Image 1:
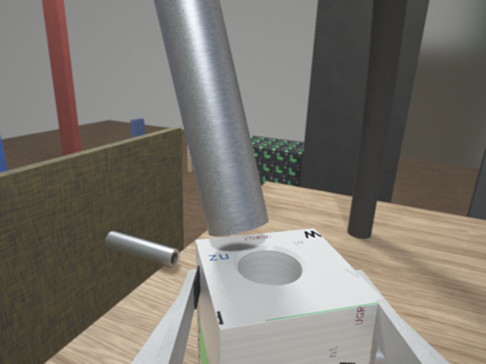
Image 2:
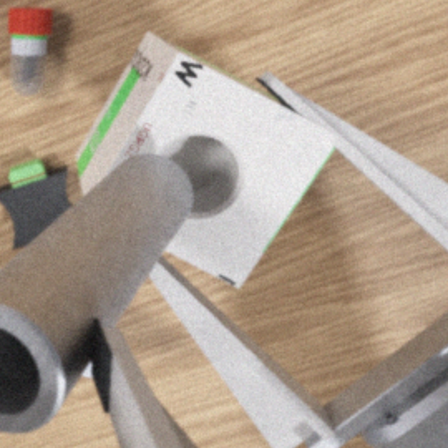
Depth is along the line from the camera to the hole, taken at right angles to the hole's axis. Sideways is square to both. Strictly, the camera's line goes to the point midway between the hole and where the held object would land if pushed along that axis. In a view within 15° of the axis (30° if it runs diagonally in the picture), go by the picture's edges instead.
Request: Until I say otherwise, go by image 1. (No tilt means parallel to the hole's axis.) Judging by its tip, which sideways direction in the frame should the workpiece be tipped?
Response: Left
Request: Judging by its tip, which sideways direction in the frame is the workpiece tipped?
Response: Right
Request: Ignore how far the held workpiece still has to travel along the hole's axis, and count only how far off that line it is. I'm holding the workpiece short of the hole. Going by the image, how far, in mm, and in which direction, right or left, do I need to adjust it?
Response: 14 mm, right
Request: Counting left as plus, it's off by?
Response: 14 mm
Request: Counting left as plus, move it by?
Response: -14 mm
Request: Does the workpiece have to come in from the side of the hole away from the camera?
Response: Yes
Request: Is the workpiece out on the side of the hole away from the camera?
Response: Yes
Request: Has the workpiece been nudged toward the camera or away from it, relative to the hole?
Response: Away from it
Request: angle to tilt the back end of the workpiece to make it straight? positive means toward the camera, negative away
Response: +15°
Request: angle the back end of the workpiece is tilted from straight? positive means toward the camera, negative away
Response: -15°
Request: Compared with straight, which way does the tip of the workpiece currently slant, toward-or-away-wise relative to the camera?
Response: Toward the camera
